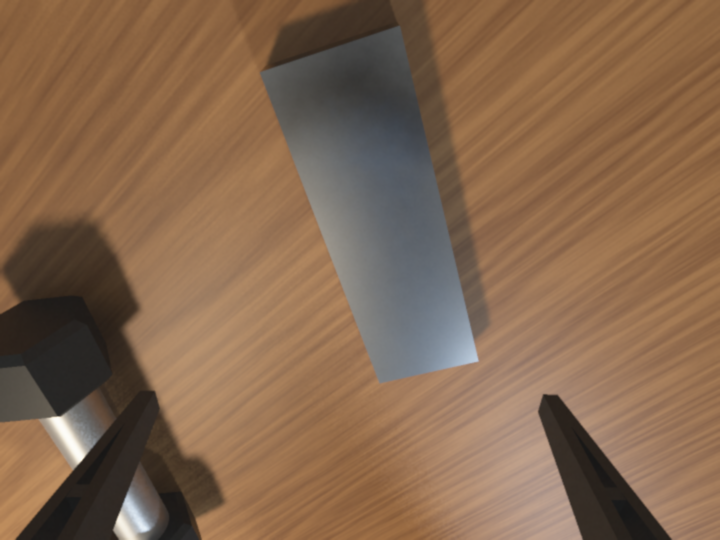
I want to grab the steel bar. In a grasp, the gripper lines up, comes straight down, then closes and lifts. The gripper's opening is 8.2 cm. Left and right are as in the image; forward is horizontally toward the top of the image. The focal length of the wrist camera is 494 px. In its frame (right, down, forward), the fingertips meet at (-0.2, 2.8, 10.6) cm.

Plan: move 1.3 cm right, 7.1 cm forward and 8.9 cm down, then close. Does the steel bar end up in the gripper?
No

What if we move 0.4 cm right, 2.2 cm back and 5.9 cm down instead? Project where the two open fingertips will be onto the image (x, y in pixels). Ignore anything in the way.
(244, 315) and (485, 318)

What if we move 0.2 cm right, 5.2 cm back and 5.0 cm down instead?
(244, 399) and (474, 401)

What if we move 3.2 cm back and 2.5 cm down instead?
(210, 412) and (492, 415)

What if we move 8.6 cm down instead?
(239, 221) and (465, 225)

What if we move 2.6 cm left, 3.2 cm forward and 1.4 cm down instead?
(18, 236) and (420, 242)

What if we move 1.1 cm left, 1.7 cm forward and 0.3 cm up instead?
(73, 349) and (503, 353)

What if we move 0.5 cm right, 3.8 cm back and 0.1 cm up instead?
(208, 512) and (532, 514)
